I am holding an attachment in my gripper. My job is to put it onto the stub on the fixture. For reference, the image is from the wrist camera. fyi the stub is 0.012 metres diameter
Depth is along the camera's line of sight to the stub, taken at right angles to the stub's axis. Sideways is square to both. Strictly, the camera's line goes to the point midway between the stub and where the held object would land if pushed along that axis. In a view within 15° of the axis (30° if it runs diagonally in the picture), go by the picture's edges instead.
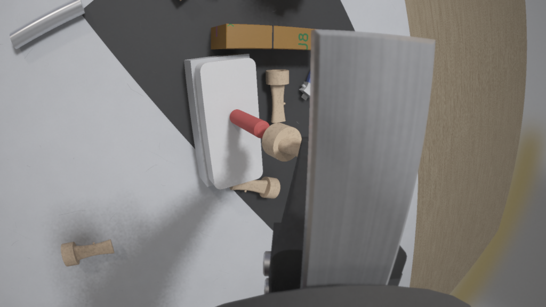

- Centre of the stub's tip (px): (263, 130)
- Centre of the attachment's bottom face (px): (275, 139)
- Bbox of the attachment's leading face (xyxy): [261, 122, 289, 155]
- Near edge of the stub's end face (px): (258, 127)
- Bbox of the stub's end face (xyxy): [258, 124, 268, 136]
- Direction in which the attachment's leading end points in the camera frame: [-0.58, -0.29, 0.76]
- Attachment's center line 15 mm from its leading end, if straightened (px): (288, 145)
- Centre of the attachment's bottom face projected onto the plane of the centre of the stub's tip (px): (268, 135)

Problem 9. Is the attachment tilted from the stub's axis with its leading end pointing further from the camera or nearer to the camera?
Nearer

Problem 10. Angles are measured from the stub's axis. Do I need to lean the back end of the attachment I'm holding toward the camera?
Yes.

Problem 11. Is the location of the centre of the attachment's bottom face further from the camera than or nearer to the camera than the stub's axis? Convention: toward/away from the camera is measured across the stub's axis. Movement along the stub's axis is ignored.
Further

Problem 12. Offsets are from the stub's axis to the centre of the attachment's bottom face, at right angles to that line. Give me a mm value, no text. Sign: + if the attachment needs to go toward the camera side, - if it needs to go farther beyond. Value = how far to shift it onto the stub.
5.5

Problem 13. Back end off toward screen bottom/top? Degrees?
Toward screen top, 3°

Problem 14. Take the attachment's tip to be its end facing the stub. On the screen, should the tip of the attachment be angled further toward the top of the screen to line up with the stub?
Yes
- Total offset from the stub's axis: 5.7 mm
